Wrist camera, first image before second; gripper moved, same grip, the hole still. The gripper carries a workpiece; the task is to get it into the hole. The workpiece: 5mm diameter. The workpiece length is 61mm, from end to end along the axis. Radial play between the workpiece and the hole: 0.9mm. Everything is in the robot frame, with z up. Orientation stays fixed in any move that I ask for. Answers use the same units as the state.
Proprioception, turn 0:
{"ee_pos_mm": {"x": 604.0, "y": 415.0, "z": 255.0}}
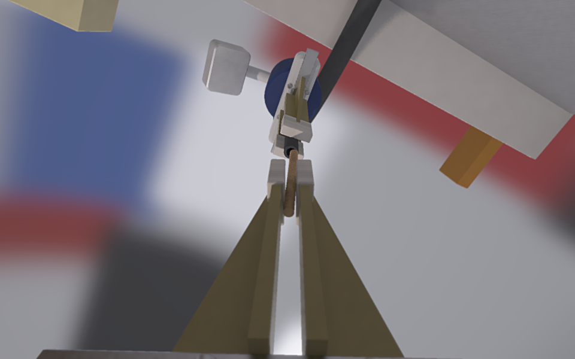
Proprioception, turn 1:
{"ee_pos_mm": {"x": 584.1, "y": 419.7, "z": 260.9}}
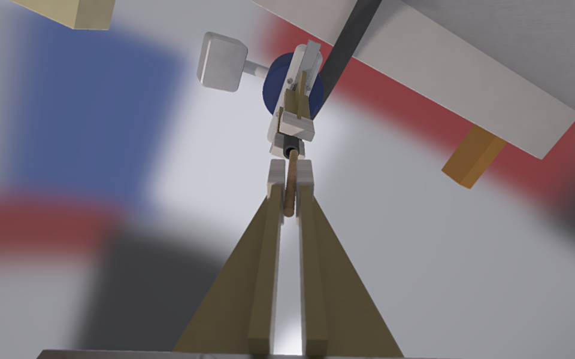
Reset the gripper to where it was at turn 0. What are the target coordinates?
{"x": 604.0, "y": 415.0, "z": 255.0}
